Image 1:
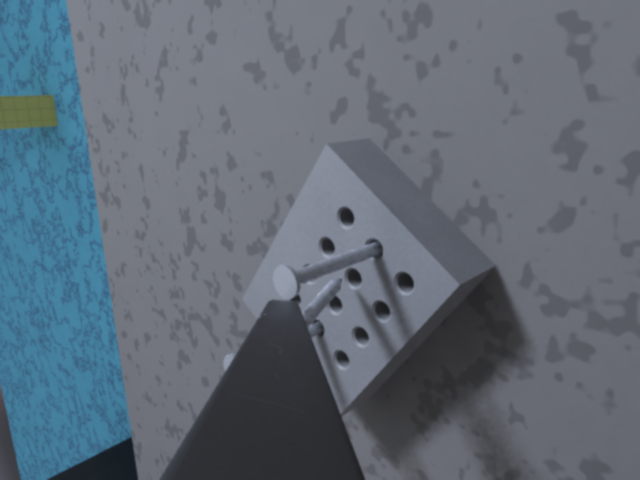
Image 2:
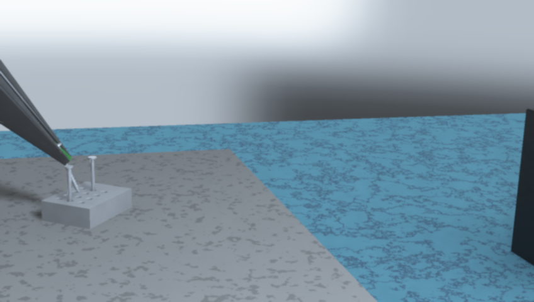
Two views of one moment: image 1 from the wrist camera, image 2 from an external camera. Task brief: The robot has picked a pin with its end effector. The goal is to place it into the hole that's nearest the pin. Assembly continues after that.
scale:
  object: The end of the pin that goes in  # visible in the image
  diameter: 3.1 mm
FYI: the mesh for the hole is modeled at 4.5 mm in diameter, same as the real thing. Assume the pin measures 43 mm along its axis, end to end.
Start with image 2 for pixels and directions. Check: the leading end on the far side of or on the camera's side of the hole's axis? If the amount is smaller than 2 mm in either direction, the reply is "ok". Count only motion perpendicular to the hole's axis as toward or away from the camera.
ok
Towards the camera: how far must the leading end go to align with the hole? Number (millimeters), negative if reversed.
-0.8
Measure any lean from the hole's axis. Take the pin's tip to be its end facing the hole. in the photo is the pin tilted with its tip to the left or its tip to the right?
right
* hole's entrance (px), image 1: (353, 278)
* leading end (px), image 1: (341, 278)
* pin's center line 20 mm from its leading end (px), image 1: (309, 314)
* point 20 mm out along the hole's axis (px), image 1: (294, 302)
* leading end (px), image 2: (79, 193)
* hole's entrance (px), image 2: (78, 197)
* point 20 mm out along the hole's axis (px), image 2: (77, 173)
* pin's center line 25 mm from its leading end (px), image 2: (66, 165)
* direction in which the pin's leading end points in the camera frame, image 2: [0.34, 0.90, 0.27]
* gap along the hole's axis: 3.4 mm
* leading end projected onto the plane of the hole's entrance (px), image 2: (79, 197)
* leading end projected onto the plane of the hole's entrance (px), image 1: (350, 274)
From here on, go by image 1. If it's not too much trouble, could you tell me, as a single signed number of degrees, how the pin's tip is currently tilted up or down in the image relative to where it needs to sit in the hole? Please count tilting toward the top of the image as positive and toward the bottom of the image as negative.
+13°
